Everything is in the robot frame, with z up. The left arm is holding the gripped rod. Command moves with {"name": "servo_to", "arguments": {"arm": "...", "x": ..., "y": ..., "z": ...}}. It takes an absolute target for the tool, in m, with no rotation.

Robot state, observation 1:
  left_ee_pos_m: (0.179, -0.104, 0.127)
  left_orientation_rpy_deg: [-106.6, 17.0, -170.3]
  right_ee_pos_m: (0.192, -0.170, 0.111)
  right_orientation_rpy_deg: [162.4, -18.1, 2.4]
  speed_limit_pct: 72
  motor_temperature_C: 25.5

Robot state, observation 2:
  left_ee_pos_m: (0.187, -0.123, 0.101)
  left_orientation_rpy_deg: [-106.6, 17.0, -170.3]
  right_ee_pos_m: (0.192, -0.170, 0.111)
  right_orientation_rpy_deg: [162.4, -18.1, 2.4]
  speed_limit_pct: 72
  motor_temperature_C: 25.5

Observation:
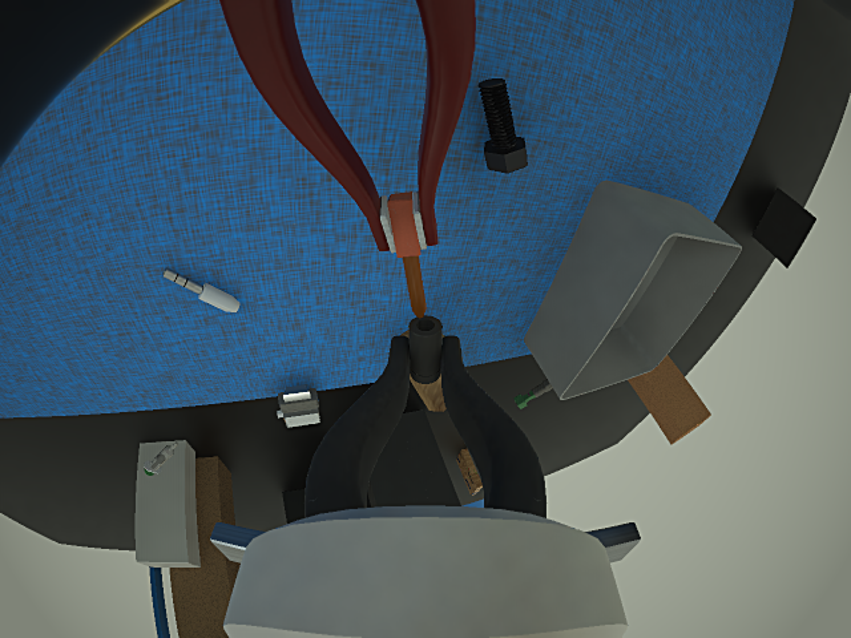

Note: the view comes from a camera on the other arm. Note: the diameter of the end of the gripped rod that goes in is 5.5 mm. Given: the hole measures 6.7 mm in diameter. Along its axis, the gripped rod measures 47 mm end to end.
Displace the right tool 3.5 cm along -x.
{"name": "servo_to", "arguments": {"arm": "right", "x": 0.157, "y": -0.170, "z": 0.111}}
